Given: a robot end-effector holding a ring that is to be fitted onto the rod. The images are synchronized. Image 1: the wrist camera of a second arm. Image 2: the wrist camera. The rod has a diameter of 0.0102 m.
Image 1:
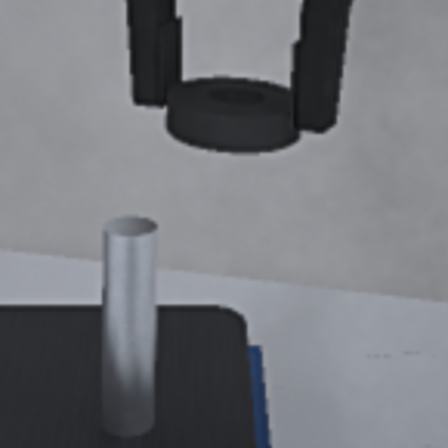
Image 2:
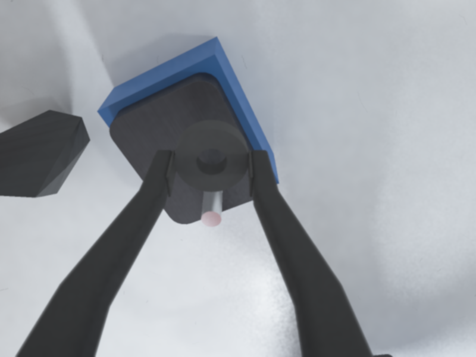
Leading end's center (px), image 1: [233, 131]
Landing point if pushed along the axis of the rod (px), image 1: [232, 162]
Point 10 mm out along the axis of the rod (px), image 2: [210, 233]
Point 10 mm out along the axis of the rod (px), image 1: [131, 176]
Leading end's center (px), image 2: [211, 151]
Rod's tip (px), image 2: [211, 219]
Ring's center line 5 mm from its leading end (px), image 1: [235, 109]

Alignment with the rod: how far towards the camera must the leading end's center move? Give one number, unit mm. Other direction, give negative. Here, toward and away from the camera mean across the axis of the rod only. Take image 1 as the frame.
38.1

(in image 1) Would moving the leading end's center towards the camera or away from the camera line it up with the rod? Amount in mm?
Towards, 38.1 mm
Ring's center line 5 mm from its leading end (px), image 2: [211, 158]
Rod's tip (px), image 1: [130, 226]
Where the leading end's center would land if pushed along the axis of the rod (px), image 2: [212, 143]

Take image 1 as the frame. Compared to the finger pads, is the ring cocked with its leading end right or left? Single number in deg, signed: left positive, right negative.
2

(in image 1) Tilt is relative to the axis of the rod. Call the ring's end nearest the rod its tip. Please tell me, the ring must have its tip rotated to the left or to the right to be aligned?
To the right.

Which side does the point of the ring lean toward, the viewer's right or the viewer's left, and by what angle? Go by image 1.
The viewer's left, 2°

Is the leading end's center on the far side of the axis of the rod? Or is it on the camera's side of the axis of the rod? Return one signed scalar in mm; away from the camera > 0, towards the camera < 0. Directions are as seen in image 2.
-43.1

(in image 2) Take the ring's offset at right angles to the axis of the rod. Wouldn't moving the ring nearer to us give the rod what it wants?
No
